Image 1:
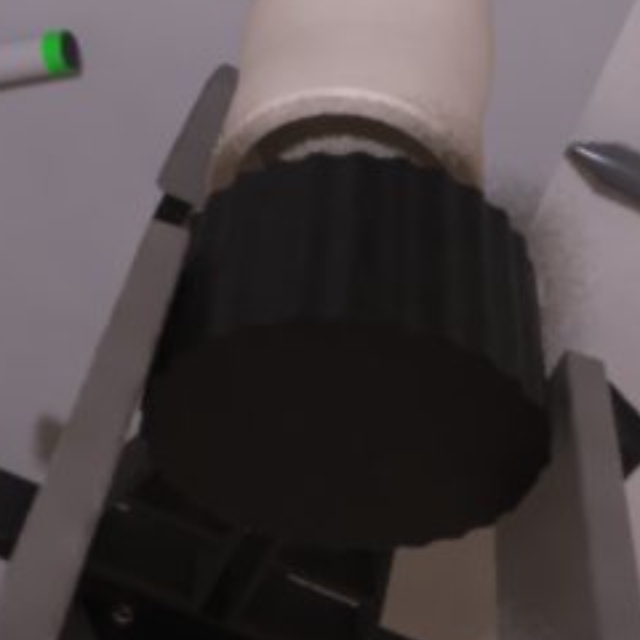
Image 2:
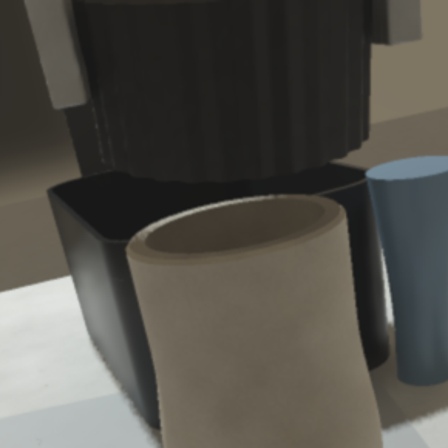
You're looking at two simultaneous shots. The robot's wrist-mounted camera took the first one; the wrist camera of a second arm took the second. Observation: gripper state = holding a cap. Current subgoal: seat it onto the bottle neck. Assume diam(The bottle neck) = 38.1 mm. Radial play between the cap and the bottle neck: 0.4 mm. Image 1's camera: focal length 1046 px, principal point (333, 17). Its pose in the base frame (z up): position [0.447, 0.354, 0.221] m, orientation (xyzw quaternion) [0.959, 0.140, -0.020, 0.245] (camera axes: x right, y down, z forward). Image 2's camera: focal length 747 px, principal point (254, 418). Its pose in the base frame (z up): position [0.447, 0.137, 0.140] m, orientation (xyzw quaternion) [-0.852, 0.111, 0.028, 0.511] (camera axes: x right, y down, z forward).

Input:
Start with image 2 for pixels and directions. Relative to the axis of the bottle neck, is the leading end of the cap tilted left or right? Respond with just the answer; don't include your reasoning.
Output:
Left
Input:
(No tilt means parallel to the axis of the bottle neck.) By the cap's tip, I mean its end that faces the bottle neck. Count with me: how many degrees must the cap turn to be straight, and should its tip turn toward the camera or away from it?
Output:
7 degrees, toward the camera.
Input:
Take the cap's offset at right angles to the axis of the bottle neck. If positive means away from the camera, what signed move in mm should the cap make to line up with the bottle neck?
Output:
-1.0 mm
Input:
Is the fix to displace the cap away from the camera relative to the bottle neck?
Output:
No
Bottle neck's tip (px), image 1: (343, 210)
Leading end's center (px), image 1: (354, 280)
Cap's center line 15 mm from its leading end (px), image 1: (346, 386)
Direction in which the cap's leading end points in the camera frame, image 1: [0.07, -0.59, 0.80]
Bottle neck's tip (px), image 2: (234, 223)
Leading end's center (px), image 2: (234, 138)
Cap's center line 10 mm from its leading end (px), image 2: (229, 72)
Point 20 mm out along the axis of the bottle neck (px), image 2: (212, 99)
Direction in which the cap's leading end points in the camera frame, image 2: [0.07, 0.81, 0.58]
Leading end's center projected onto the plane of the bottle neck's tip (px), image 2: (248, 219)
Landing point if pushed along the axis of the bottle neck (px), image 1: (363, 211)
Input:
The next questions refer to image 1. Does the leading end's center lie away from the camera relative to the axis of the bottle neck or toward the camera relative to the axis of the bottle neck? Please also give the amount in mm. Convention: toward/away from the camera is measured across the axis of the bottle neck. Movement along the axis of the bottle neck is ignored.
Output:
0.3 mm toward
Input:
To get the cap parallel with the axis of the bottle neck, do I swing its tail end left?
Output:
Yes
